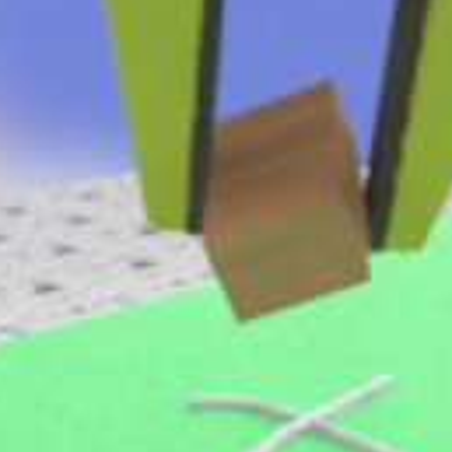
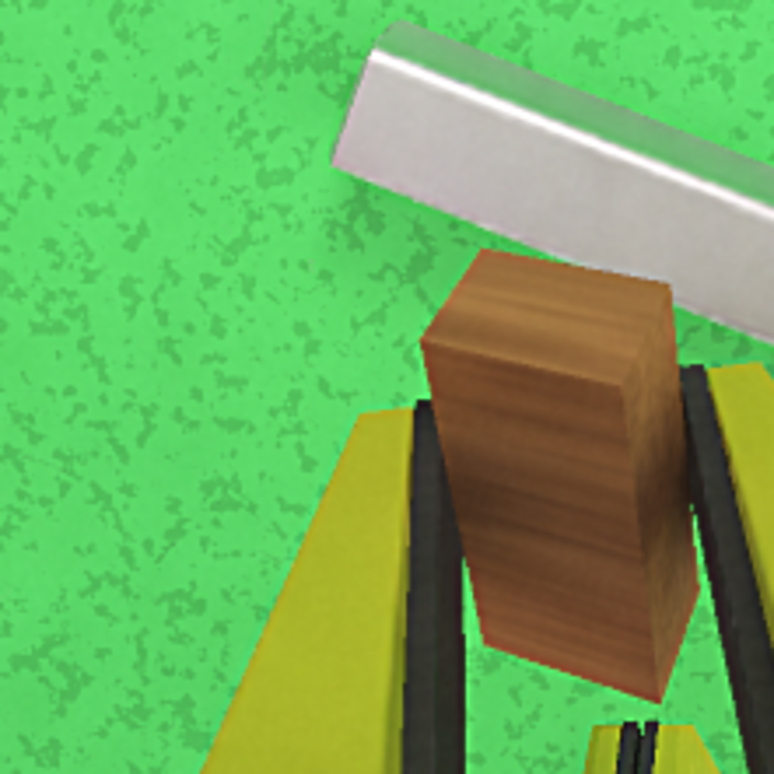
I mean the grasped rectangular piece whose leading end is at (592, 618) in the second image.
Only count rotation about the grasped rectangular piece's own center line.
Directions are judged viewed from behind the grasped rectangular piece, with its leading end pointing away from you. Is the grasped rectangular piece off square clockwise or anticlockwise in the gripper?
Clockwise
